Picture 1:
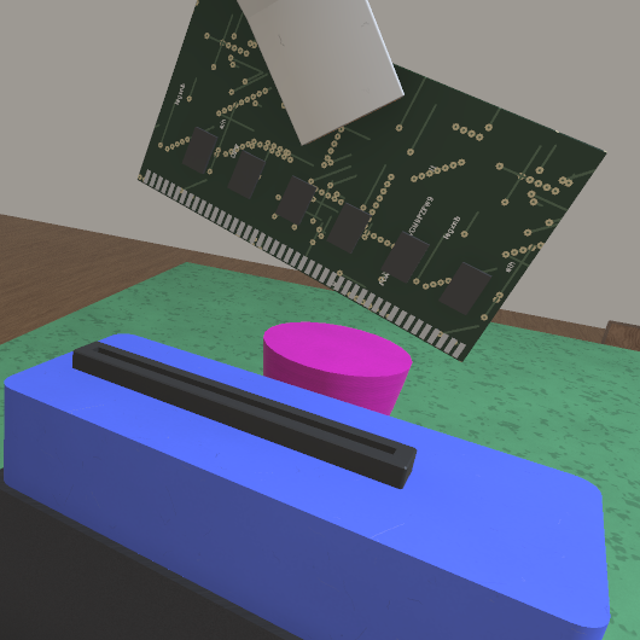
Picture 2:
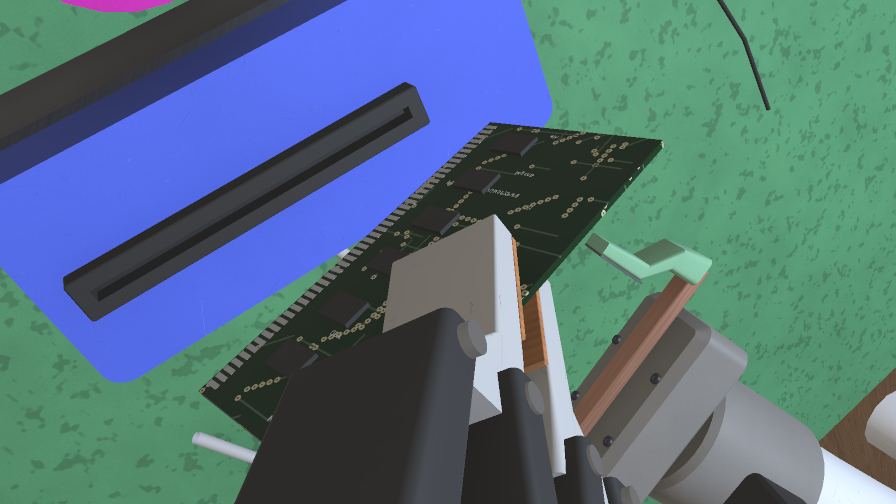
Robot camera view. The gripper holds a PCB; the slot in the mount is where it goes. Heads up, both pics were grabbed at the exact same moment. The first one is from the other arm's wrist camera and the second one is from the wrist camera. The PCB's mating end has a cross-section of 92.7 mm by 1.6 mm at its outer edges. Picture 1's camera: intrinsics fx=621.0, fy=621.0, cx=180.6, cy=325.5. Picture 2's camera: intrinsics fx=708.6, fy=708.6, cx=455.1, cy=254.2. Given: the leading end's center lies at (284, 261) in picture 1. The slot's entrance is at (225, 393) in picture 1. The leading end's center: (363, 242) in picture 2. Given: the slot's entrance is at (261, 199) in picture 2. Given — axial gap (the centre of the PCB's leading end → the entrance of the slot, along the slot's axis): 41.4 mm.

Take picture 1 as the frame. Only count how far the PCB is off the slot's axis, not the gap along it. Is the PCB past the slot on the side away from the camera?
No
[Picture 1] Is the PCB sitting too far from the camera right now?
No
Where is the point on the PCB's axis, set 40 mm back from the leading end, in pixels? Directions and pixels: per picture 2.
(492, 284)
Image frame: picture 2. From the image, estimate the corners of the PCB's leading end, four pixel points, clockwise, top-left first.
(207, 381), (483, 127), (486, 132), (211, 386)
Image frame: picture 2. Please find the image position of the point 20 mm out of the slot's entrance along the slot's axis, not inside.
(280, 225)
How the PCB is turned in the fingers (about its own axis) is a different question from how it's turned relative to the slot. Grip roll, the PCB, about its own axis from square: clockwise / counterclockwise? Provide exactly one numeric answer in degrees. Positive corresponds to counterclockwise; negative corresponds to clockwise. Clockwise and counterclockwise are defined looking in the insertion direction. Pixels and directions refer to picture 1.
-12
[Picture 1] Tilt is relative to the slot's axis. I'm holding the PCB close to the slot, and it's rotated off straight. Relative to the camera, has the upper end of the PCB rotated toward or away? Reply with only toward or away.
toward
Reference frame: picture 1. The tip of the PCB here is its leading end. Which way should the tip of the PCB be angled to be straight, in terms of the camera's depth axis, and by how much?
Toward the camera, 7°
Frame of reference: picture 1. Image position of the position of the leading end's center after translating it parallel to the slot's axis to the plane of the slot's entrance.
(261, 412)
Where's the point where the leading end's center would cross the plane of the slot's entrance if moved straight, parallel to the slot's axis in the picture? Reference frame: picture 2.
(309, 186)
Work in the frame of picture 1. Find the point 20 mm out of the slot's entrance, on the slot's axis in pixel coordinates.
(234, 327)
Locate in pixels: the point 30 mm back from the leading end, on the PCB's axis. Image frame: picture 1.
(340, 145)
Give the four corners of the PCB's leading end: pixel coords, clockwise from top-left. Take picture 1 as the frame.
(143, 183), (146, 183), (453, 355), (452, 357)
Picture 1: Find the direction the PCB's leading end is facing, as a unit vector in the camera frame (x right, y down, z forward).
[-0.34, 0.82, 0.46]
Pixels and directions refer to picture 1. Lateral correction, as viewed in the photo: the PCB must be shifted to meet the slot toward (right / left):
Left
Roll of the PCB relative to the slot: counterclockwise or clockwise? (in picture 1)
counterclockwise
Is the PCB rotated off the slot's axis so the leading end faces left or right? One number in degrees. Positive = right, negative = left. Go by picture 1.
-16
